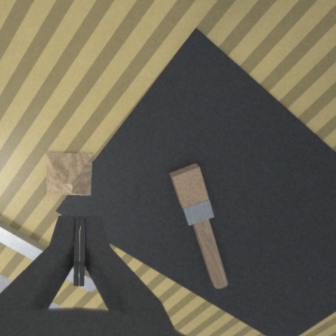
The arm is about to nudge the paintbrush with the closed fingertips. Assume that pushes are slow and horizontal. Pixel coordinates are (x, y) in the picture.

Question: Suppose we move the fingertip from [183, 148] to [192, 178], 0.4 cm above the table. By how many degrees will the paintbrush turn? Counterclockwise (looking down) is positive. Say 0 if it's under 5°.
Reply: 0
